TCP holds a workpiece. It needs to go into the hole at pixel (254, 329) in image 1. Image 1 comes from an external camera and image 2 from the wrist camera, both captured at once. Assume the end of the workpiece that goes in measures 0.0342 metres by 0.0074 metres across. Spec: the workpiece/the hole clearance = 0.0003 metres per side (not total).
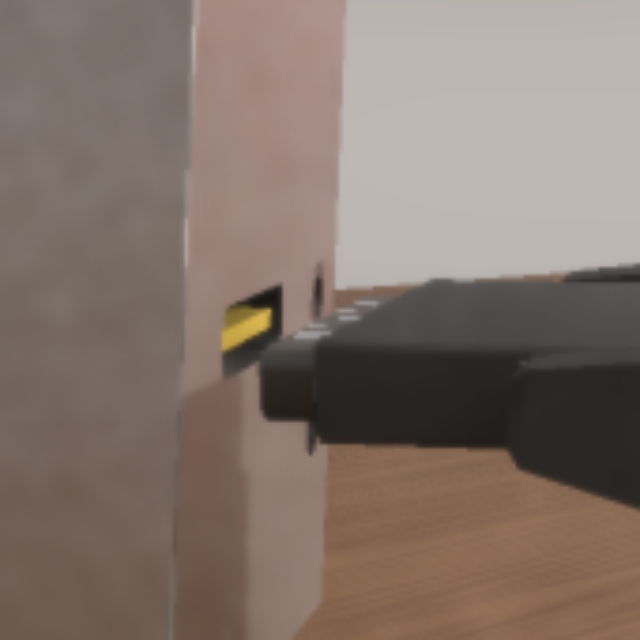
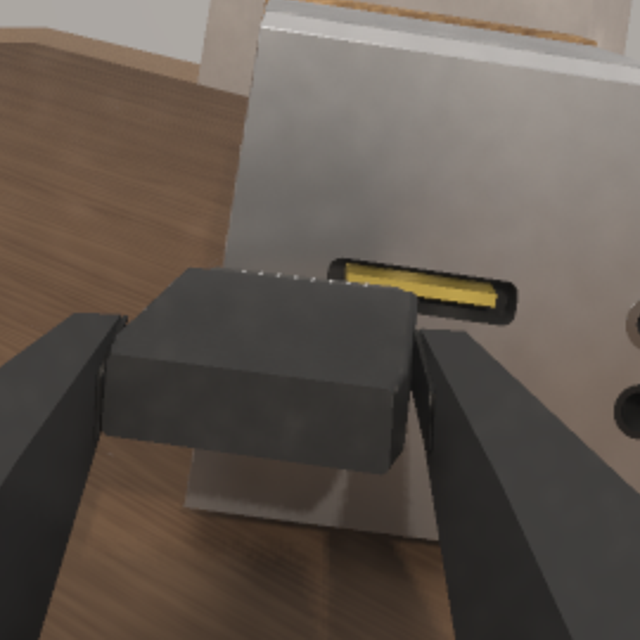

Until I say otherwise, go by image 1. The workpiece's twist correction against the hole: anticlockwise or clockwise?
The twist correction is clockwise.

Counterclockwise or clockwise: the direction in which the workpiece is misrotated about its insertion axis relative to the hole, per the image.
counterclockwise

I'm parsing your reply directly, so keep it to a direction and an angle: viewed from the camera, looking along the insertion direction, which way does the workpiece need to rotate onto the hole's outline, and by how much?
clockwise 5°

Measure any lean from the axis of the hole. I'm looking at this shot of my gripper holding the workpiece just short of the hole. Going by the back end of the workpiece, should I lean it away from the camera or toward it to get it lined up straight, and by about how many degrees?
Away from the camera, 11°

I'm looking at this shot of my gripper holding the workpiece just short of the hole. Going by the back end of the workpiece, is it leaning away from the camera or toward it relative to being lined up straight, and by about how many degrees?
Toward the camera, 11°

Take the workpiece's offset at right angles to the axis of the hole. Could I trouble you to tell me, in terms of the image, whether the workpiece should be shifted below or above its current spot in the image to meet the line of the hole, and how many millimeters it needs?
Above, 2.3 mm

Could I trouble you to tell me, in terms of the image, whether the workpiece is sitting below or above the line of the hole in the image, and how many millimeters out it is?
Below, 2.3 mm

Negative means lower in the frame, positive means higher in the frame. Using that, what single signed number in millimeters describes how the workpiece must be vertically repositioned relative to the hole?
+2.3 mm

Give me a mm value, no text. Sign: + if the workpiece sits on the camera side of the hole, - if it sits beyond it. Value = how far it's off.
21.5

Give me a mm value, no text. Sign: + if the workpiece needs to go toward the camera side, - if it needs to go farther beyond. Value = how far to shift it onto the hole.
-21.5

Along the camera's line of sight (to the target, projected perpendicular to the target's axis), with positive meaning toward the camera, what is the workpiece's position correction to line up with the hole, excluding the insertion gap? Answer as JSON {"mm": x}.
{"mm": -21.5}
